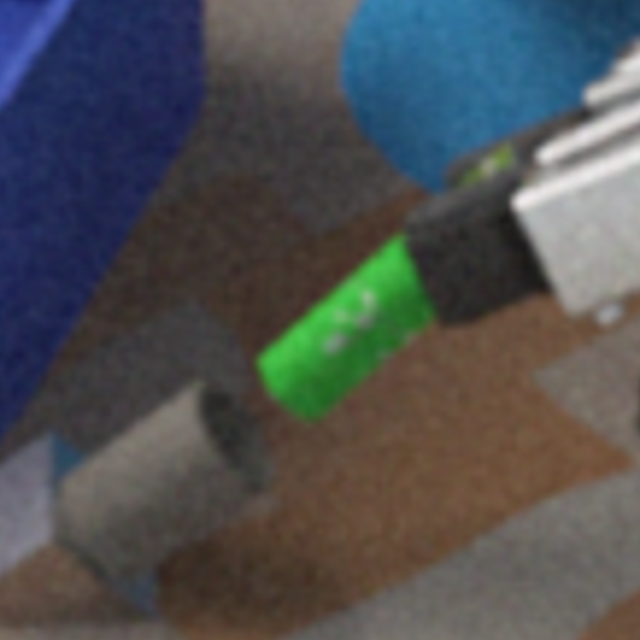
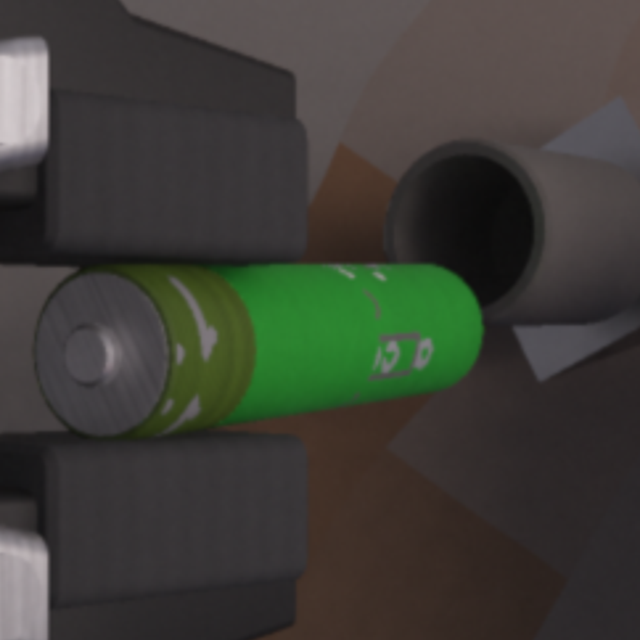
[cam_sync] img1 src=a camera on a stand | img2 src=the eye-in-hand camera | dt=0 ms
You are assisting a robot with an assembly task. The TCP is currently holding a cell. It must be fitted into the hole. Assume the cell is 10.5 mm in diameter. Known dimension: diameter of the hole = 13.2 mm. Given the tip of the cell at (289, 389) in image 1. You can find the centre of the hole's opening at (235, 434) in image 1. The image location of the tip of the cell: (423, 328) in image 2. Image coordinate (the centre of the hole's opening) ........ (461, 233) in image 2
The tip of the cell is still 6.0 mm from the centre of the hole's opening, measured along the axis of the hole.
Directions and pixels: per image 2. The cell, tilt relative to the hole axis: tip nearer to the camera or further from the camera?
further
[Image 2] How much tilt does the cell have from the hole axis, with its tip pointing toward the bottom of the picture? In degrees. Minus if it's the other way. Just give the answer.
-1
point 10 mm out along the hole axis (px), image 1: (295, 392)
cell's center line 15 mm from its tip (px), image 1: (372, 317)
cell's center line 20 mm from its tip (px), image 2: (302, 338)
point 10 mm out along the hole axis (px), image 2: (399, 228)
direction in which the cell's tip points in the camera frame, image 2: [0.58, -0.05, 0.81]
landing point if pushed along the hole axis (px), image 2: (459, 328)
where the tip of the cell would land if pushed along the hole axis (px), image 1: (254, 414)
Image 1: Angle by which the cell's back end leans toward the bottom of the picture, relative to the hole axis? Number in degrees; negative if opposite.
-6
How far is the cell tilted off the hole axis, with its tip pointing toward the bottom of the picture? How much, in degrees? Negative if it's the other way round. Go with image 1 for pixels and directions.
6
